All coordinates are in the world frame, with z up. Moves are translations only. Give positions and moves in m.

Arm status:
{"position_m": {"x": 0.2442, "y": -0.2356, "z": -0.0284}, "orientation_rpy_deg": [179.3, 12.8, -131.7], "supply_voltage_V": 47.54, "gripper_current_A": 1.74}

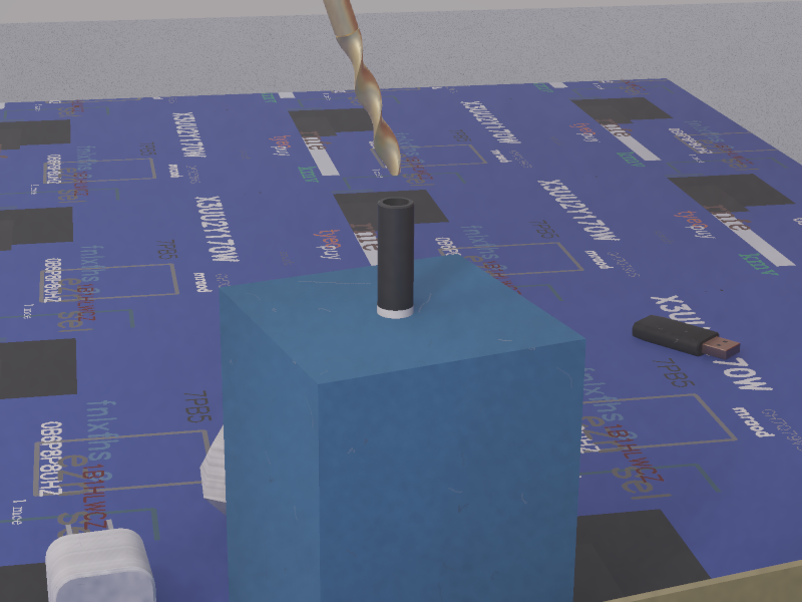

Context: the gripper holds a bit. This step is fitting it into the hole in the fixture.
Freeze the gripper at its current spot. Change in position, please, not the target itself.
{"x": 0.0000, "y": 0.0000, "z": 0.0000}
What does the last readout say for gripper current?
1.74 A
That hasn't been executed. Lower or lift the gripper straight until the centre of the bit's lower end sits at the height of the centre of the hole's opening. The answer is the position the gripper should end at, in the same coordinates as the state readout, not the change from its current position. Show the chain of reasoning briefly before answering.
Now at {"x": 0.2442, "y": -0.2356, "z": -0.0284}
Move by {"x": 0.0000, "y": 0.0000, "z": -0.0083}
x: 0.2442 + 0.0000 = 0.2442
y: -0.2356 + 0.0000 = -0.2356
z: -0.0284 - 0.0083 = -0.0367
Answer: {"x": 0.2442, "y": -0.2356, "z": -0.0367}
